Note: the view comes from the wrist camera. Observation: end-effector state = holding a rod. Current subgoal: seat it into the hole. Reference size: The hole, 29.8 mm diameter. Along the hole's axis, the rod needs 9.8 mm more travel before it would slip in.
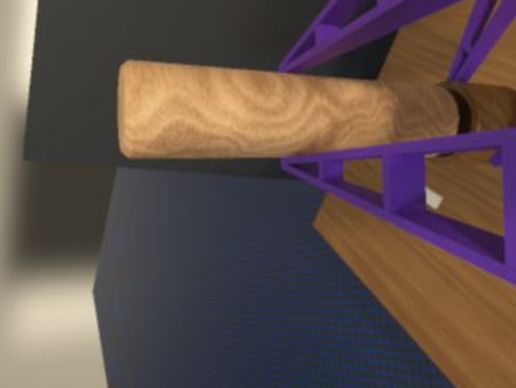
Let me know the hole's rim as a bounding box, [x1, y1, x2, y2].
[416, 88, 471, 157]

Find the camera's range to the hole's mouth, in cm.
19.7 cm

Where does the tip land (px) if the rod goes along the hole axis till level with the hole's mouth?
(449, 122)

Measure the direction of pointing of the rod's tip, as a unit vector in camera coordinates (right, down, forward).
[0.92, -0.01, 0.39]

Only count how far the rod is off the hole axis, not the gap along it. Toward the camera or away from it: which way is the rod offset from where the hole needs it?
Toward

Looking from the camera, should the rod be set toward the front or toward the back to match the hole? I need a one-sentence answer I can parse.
It should be set toward the back.

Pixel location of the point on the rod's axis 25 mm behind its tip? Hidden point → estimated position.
(384, 120)

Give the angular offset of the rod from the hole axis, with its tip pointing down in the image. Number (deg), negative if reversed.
0

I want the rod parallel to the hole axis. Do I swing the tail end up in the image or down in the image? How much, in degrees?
0°

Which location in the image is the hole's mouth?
(442, 123)

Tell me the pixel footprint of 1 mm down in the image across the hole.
2.3

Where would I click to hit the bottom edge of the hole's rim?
(438, 157)

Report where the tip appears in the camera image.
(432, 122)
